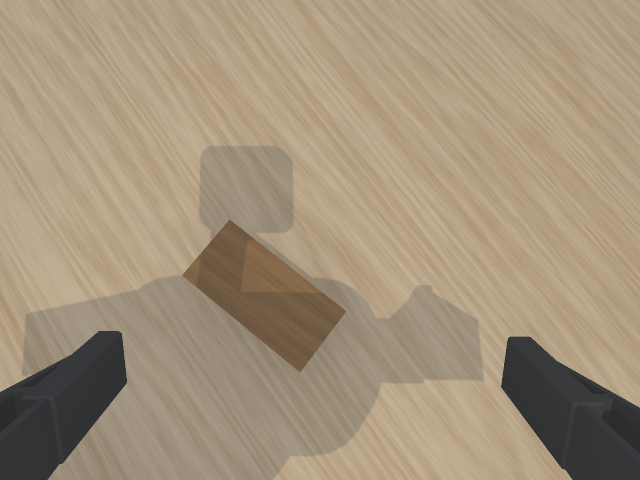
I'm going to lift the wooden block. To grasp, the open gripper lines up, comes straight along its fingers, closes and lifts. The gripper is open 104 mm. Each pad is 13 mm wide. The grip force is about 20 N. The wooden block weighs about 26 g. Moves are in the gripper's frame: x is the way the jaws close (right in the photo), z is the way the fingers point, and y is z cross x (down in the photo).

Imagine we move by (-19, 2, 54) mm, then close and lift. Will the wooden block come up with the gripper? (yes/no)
yes
